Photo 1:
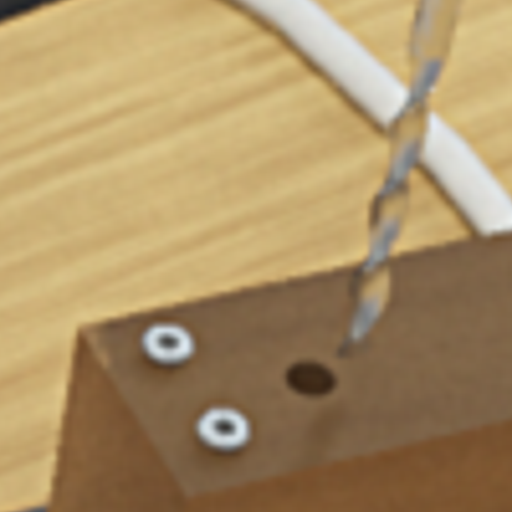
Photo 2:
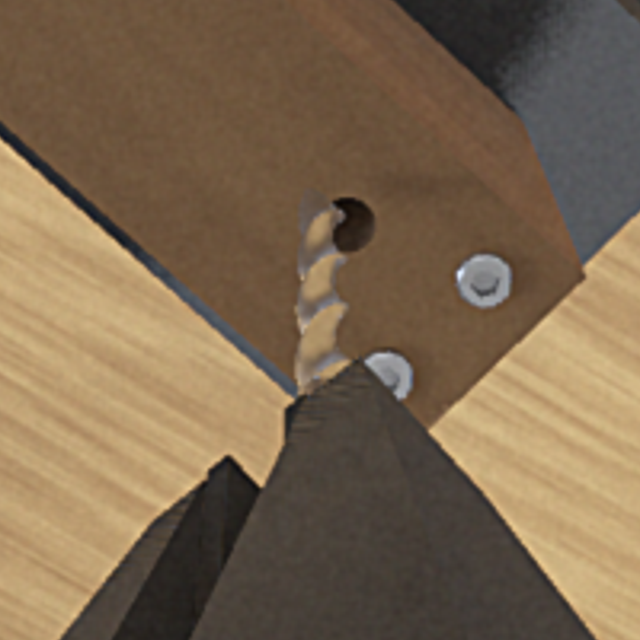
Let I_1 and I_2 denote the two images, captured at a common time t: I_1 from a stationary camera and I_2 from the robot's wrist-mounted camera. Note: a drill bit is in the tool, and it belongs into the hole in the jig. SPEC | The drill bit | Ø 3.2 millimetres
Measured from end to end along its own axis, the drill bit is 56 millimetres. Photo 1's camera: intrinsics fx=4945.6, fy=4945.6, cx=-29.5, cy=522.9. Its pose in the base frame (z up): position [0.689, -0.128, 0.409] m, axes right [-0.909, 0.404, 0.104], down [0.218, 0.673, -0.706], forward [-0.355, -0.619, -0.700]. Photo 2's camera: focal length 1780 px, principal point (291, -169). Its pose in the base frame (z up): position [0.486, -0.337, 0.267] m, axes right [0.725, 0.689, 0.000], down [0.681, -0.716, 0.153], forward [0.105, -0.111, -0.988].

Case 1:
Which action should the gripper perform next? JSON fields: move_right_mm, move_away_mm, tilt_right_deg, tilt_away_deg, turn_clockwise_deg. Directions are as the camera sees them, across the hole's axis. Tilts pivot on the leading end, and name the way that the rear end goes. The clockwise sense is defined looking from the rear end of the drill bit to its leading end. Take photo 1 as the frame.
{"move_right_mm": -2.8, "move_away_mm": -1.4, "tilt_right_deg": -1, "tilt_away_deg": 0, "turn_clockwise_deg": 0}
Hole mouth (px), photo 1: (310, 378)
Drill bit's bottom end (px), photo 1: (352, 351)
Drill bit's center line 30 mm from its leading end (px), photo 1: (425, 60)
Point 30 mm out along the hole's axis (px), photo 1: (371, 89)
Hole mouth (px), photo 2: (347, 225)
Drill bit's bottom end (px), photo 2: (321, 205)
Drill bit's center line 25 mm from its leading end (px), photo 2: (324, 355)
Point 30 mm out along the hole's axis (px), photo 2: (363, 425)
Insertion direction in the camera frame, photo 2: [0.00, -0.15, 0.99]
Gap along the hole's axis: 2.6 mm
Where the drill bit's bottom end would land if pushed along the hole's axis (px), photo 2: (320, 193)
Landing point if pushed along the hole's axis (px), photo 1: (347, 374)
